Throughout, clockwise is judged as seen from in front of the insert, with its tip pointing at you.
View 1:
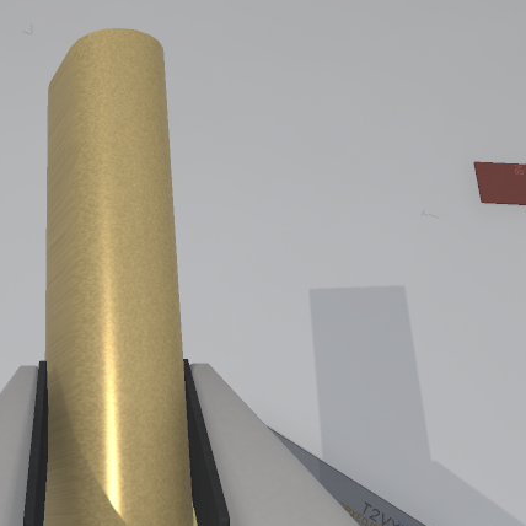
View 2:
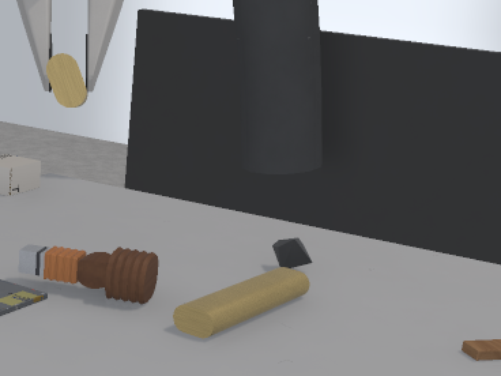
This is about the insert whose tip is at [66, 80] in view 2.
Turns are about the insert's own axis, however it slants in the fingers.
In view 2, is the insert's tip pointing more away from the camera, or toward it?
Toward

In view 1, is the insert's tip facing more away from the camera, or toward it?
Away

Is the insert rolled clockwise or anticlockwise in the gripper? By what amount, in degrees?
Anticlockwise, 20 degrees
